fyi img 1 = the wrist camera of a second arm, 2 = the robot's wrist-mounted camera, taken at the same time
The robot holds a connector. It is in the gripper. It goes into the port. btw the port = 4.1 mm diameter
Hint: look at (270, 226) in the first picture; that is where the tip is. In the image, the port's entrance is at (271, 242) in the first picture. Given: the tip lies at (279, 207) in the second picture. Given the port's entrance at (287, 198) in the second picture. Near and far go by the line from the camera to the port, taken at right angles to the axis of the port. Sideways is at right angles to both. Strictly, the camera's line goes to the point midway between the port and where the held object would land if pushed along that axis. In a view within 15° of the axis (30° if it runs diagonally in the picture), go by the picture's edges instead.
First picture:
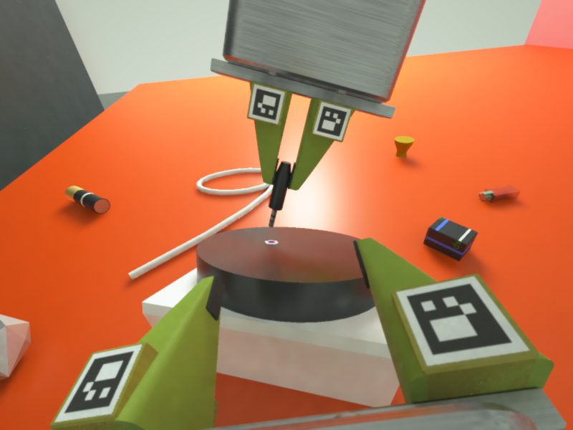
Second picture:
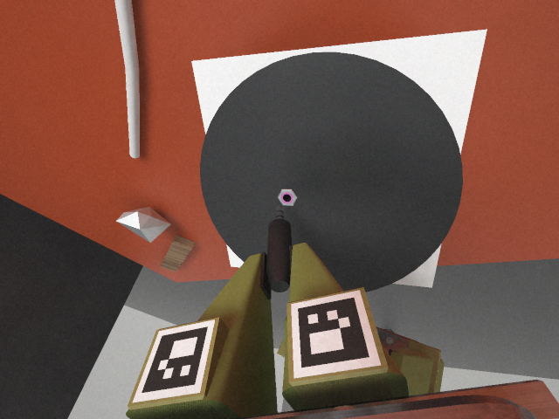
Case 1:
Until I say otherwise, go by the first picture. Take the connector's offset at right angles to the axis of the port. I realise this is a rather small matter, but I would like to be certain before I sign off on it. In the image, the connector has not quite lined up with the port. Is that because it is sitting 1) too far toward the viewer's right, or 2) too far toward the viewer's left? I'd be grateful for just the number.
2

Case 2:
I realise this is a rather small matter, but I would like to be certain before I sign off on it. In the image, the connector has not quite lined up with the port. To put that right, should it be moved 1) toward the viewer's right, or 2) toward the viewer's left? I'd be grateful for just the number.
1

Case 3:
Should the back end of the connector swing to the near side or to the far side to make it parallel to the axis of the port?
far side

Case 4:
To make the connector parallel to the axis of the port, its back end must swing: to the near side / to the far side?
far side
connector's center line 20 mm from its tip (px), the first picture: (277, 199)
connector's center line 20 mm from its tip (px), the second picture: (279, 237)
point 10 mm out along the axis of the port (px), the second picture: (282, 206)
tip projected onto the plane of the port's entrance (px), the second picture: (285, 198)
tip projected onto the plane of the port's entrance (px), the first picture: (270, 241)

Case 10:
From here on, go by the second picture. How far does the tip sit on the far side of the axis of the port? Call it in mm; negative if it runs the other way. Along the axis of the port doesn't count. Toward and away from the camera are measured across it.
0.7
